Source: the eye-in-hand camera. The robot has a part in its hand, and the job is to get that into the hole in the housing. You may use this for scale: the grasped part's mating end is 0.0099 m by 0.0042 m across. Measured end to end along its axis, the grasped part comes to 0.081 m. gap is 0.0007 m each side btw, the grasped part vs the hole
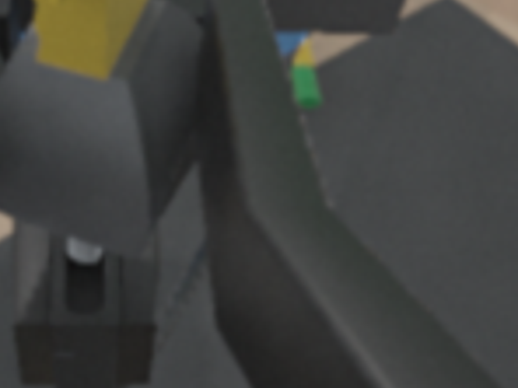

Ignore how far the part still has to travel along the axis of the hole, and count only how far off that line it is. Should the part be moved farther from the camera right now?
No
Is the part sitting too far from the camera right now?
Yes
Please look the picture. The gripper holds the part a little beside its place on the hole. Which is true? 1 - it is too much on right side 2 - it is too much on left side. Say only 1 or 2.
1
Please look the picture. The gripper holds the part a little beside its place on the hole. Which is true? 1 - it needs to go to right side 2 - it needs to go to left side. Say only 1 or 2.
2
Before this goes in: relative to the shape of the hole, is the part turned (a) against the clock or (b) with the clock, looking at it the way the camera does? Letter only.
b
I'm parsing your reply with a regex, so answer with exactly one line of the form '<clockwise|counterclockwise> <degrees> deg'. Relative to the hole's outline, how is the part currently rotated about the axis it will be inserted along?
clockwise 21 deg
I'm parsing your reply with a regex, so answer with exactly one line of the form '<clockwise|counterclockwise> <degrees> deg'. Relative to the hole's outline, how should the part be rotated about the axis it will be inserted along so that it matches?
counterclockwise 21 deg
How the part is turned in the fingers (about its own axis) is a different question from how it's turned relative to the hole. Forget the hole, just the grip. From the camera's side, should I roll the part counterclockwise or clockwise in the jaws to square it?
counterclockwise
